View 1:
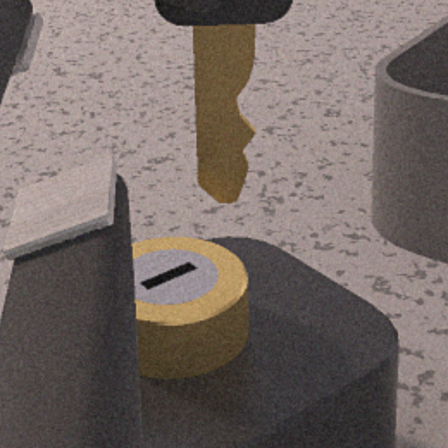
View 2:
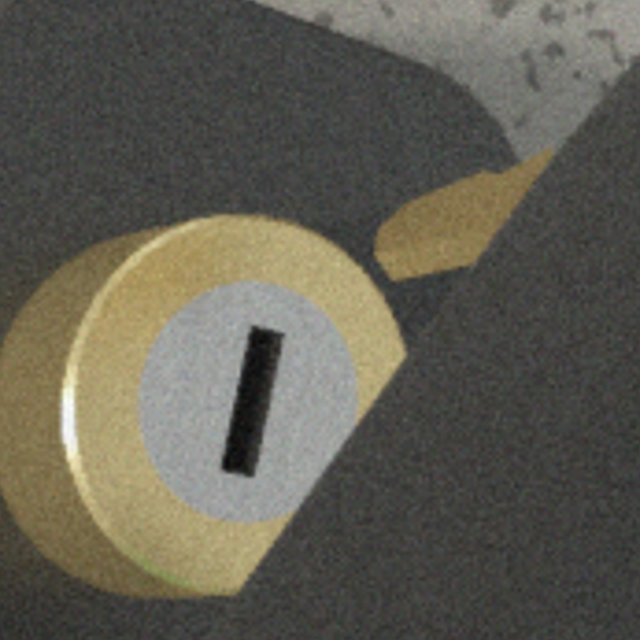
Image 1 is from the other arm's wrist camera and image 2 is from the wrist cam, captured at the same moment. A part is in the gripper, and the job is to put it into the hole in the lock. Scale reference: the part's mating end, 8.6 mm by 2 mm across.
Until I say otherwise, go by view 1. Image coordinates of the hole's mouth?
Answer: [168, 275]
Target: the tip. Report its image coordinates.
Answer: [227, 199]
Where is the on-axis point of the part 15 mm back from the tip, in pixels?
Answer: [225, 105]
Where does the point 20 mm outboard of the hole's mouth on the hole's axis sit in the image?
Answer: [160, 153]
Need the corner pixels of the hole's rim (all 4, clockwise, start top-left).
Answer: [139, 283], [189, 261], [198, 268], [147, 290]
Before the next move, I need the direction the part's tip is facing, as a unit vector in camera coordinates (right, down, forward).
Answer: [0.05, 0.94, 0.33]
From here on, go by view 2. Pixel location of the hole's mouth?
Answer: [252, 400]
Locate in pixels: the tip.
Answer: [400, 229]
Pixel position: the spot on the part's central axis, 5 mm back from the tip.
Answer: [451, 218]
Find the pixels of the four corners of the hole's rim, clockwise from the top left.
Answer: [250, 324], [284, 332], [254, 478], [218, 471]
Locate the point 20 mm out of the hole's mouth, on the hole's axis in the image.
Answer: [451, 376]
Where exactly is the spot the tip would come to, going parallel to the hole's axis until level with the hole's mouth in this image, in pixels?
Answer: [308, 247]
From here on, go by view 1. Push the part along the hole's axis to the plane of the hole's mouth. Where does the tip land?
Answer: [229, 256]
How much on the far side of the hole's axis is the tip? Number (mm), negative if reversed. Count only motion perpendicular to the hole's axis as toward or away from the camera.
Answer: 4.5
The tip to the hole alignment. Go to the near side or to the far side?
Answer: Near side
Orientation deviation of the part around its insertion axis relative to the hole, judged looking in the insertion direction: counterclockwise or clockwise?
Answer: clockwise
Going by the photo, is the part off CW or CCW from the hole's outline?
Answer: It's off 37° CW.
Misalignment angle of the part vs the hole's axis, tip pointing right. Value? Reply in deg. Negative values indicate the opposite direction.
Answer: -1
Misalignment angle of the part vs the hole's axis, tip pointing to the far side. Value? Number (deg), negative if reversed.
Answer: -1
